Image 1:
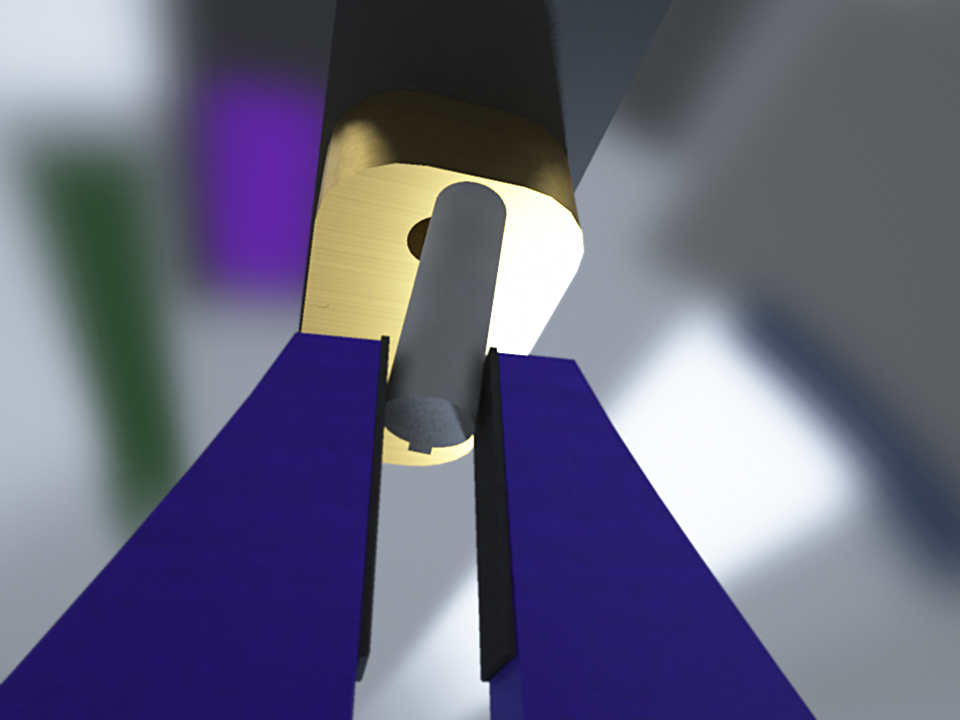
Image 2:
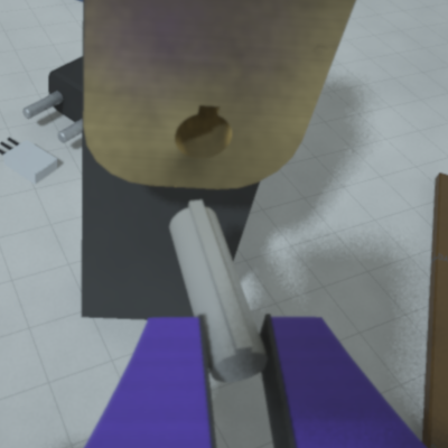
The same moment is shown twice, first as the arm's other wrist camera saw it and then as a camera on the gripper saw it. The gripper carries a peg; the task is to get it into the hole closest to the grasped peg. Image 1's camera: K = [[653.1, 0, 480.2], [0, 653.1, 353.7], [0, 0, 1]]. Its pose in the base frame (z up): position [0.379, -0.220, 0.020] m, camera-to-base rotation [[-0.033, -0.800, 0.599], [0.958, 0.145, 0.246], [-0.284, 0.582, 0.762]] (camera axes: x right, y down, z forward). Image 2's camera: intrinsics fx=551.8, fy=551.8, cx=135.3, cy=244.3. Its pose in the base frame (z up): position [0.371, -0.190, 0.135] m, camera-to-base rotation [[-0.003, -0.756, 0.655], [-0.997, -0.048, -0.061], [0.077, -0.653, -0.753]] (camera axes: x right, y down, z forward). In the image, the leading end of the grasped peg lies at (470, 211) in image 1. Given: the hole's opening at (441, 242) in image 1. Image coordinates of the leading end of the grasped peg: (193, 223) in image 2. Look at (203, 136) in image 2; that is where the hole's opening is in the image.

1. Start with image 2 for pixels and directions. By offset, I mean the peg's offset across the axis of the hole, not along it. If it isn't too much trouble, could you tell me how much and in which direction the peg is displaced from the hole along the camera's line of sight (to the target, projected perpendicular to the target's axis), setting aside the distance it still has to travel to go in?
12 mm away from the camera
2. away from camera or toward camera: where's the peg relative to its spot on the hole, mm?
away from camera, 12 mm
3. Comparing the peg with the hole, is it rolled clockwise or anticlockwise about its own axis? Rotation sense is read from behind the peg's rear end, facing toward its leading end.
anticlockwise
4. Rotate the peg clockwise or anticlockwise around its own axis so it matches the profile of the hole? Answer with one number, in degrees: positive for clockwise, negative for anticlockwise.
5
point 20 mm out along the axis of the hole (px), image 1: (441, 363)
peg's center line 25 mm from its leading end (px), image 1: (433, 393)
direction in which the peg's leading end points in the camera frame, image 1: [0.12, -0.78, 0.62]
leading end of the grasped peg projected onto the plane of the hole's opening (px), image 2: (190, 191)
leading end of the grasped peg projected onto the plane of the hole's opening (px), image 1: (469, 167)
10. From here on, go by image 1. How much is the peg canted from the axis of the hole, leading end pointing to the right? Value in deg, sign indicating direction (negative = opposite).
9
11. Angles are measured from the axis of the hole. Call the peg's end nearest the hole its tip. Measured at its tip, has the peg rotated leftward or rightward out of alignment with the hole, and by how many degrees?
Rightward, 9°
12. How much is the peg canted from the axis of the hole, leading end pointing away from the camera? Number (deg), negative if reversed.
1
